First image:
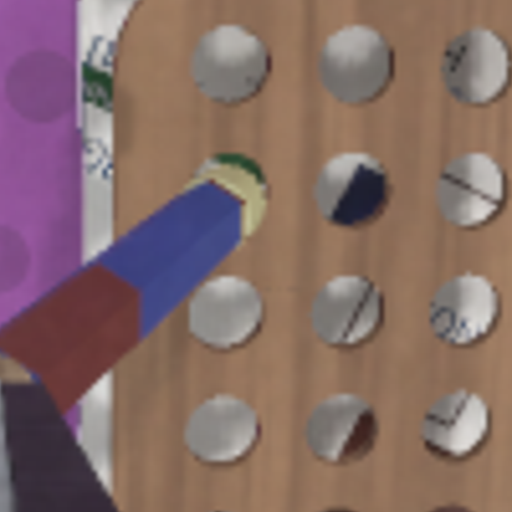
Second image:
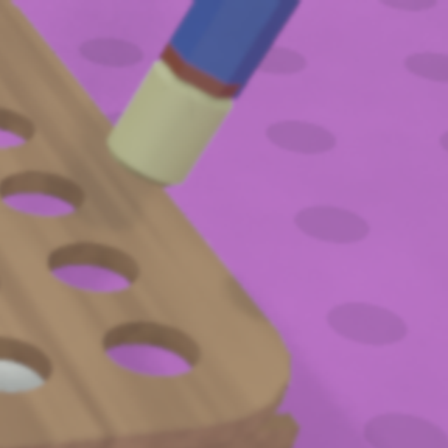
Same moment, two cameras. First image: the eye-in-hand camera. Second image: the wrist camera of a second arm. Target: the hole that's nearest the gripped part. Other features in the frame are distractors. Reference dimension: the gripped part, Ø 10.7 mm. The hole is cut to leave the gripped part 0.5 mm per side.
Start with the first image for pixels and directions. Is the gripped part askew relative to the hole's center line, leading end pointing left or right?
right
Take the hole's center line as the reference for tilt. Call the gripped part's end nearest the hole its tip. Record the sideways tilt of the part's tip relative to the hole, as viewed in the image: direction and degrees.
Right, 22°
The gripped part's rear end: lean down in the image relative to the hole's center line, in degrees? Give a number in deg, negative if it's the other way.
0
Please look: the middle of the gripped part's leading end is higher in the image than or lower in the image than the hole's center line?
higher
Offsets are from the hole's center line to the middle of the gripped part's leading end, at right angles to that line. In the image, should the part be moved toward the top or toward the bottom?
Bottom
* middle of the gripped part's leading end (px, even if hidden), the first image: (229, 201)
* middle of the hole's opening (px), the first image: (229, 191)
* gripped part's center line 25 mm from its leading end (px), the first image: (187, 236)
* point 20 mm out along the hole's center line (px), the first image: (253, 220)
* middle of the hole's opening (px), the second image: (93, 266)
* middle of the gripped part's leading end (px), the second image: (141, 167)
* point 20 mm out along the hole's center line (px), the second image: (126, 121)
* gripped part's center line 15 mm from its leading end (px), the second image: (211, 56)
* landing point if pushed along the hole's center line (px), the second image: (116, 270)
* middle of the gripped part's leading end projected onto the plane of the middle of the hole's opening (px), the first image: (213, 181)
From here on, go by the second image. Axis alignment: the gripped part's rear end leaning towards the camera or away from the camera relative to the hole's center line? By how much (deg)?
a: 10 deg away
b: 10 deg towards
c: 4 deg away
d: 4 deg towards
a
